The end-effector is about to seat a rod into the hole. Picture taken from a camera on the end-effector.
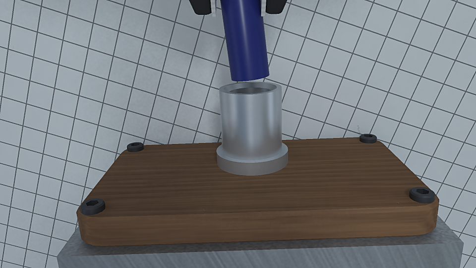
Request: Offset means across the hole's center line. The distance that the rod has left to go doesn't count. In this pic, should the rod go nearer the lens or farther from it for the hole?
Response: Farther

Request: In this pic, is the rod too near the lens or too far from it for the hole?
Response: Too near

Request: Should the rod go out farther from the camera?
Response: Yes

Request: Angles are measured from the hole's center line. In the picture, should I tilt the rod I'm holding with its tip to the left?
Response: Yes

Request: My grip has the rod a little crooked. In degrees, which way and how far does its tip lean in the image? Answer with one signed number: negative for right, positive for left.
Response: -5.4°
